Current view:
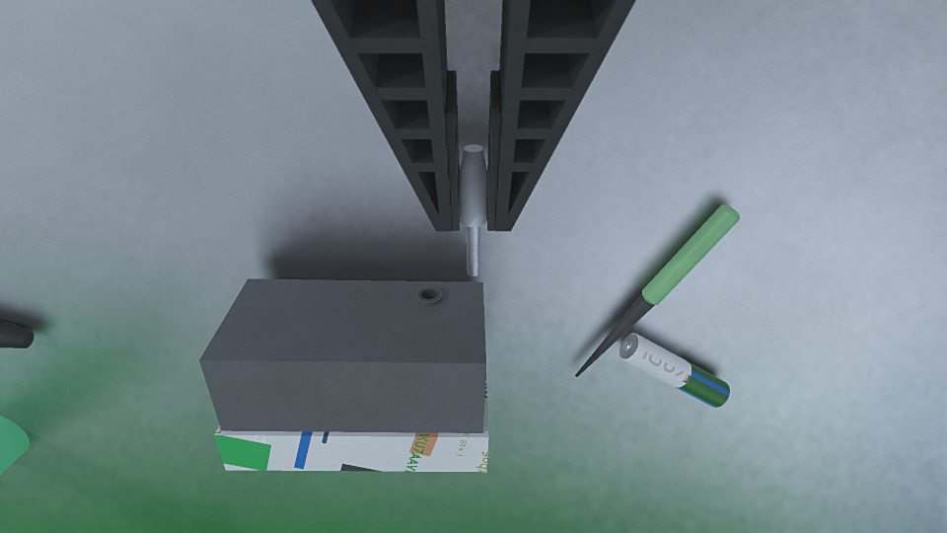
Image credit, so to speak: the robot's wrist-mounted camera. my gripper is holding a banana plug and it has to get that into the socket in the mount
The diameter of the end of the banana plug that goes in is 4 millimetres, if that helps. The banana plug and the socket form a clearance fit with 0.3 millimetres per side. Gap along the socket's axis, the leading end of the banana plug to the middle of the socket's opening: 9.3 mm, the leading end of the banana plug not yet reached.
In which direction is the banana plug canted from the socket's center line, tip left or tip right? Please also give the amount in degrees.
right, 1°
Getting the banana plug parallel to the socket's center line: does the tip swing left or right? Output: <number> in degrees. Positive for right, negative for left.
-1
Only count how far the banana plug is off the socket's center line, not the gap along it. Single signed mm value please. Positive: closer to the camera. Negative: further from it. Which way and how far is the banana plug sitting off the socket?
2.8
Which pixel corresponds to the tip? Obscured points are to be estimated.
(473, 273)
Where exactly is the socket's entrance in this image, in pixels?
(428, 294)
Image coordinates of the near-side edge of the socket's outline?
(428, 299)
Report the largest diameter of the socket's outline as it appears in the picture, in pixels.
16 px
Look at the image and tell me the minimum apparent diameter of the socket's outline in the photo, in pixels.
9 px
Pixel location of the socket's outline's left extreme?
(421, 294)
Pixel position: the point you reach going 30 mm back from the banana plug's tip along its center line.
(473, 180)
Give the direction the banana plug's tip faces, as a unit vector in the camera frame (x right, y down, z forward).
[0.00, 0.82, 0.57]
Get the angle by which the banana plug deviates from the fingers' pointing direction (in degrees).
25°
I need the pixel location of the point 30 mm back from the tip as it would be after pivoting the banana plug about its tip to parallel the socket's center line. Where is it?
(476, 178)
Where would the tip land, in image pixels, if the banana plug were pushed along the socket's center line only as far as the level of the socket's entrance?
(472, 300)
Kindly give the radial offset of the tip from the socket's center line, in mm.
13.5 mm
